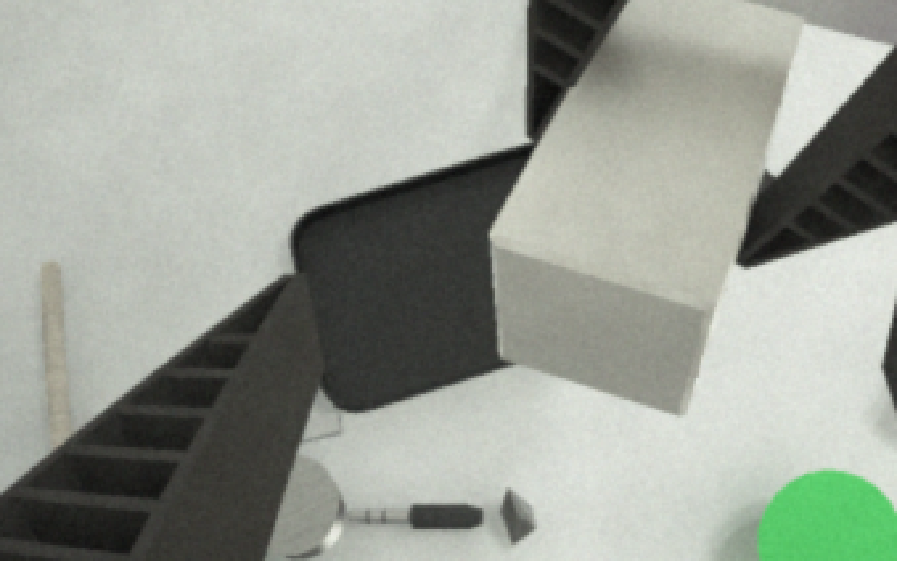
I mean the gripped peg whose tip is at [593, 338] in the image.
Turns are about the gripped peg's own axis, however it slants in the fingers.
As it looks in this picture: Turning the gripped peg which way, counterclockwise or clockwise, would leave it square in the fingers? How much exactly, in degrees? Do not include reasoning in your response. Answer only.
22° clockwise
